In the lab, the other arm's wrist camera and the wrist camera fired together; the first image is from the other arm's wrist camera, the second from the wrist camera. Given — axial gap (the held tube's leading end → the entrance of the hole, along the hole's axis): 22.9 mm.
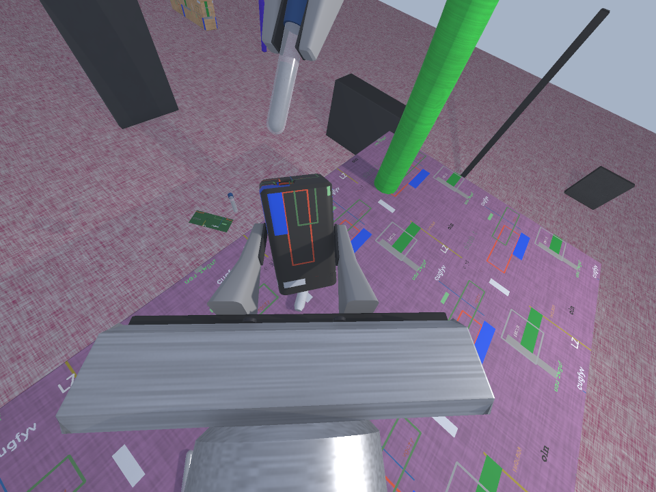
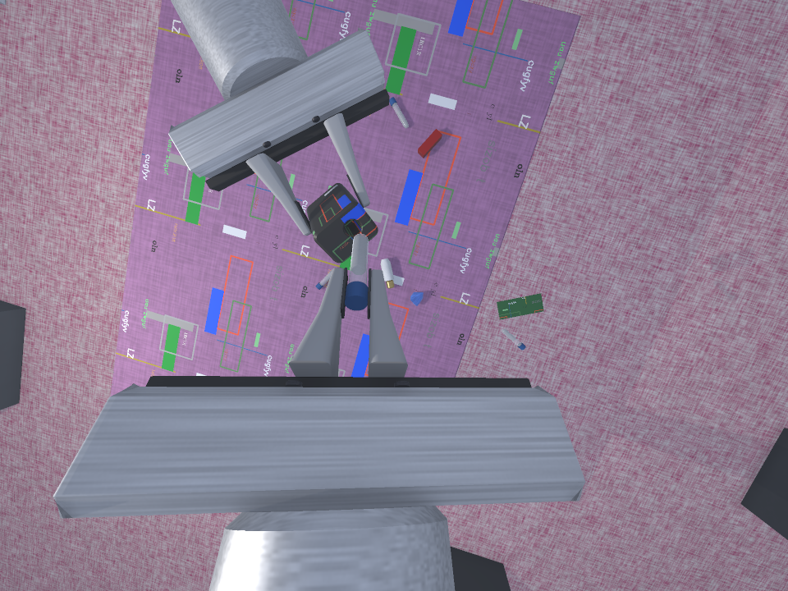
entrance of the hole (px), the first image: [283, 182]
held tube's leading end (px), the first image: [274, 133]
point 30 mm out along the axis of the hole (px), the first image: [274, 115]
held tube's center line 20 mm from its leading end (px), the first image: [284, 84]
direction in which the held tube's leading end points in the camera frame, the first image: [-0.29, 0.90, 0.32]
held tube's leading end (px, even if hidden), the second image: [361, 237]
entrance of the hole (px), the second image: [352, 228]
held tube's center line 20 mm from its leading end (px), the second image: [359, 260]
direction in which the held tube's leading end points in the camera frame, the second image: [-0.04, -0.73, 0.68]
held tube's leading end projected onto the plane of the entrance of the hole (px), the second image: [352, 224]
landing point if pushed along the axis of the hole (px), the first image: [281, 183]
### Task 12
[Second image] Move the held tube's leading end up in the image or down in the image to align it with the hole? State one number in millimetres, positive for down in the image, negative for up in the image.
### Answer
2.4
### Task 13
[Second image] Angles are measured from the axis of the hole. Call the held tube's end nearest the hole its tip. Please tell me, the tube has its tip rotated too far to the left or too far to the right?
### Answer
Too far to the right.
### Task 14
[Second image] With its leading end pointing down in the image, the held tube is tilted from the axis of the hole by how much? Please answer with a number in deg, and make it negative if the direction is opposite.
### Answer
-14.8
